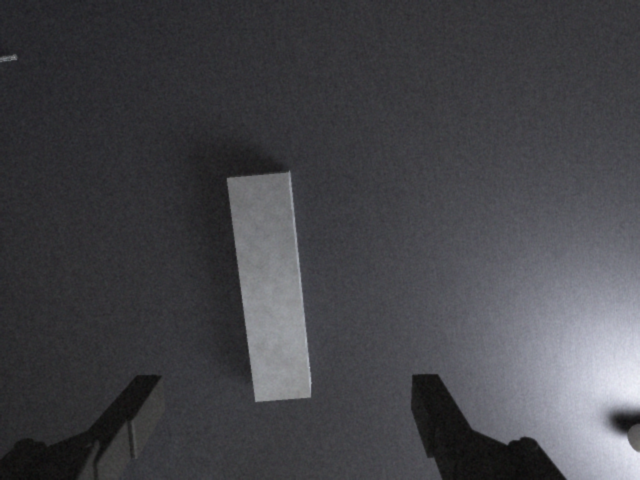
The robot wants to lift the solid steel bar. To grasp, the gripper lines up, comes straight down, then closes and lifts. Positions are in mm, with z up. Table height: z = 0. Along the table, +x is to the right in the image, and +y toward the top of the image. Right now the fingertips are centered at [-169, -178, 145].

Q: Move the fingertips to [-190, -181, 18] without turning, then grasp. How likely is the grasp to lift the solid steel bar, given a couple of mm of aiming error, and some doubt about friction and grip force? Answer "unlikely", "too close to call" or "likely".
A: too close to call
